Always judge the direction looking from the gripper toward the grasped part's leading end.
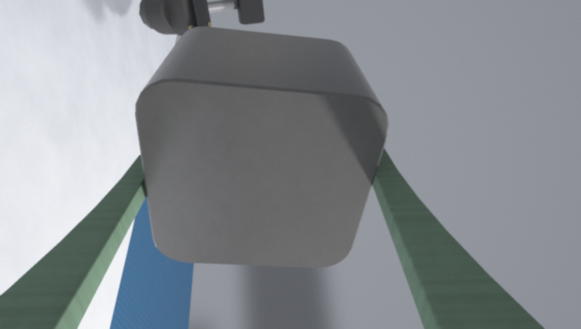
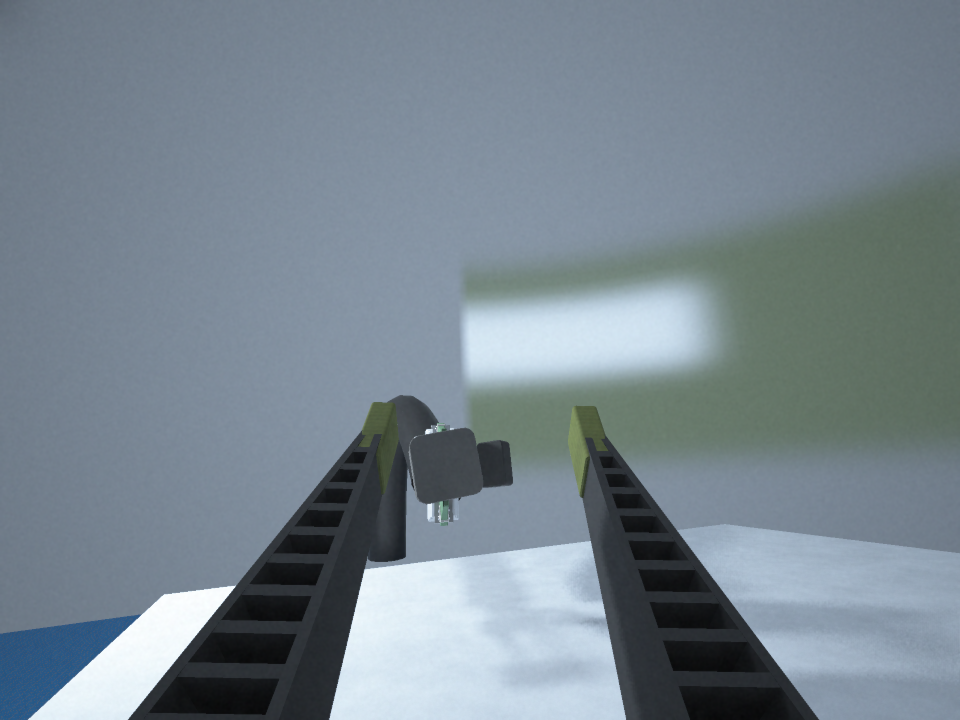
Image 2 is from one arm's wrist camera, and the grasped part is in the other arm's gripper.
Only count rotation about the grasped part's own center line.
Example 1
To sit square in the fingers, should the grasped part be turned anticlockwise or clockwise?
Anticlockwise
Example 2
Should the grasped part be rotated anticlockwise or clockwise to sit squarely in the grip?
Anticlockwise
